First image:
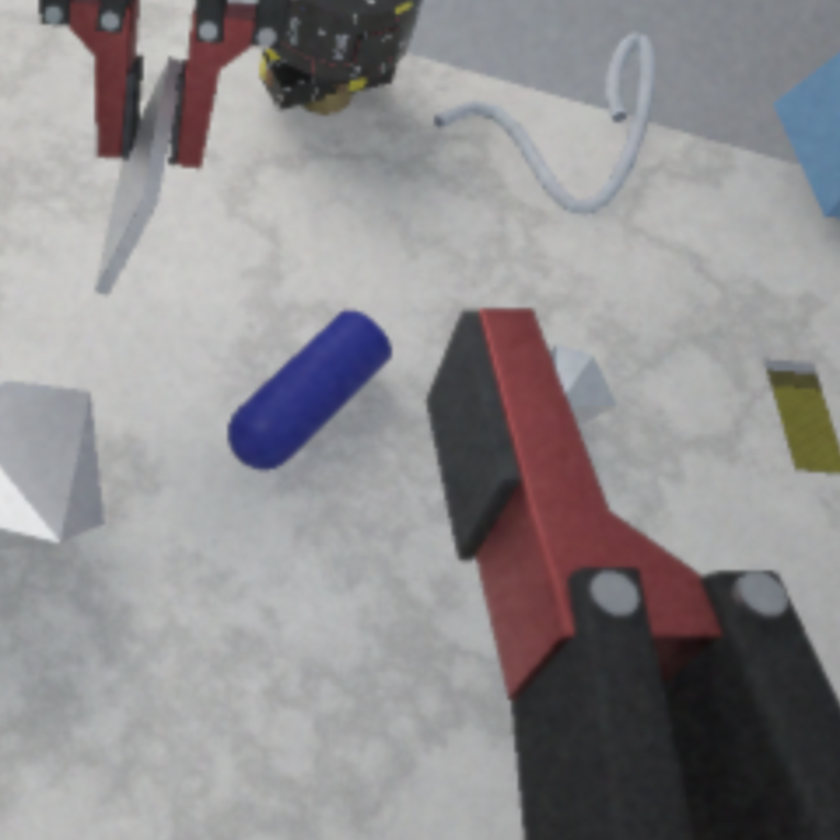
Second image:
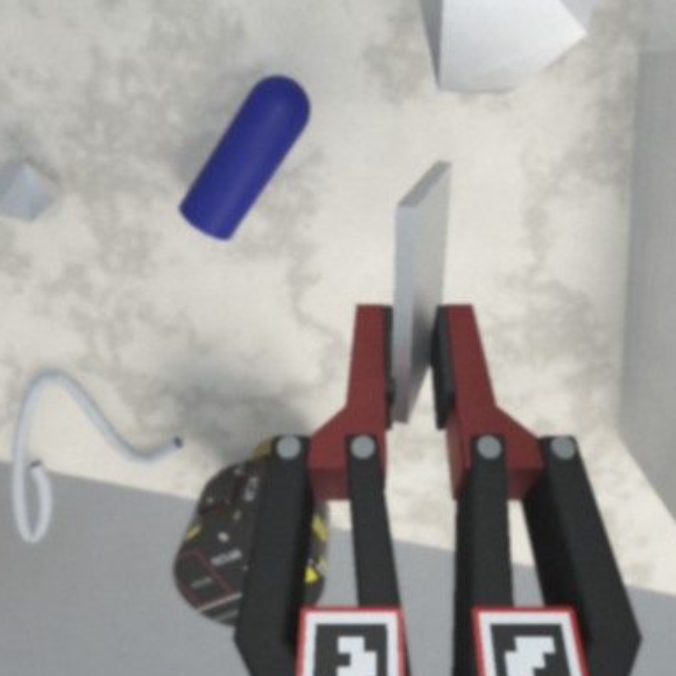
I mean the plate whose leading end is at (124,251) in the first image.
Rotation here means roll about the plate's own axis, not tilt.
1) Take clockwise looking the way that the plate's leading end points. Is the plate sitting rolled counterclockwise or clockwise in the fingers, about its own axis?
counterclockwise
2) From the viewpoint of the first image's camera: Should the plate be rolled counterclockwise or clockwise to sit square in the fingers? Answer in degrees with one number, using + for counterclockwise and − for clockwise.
+17
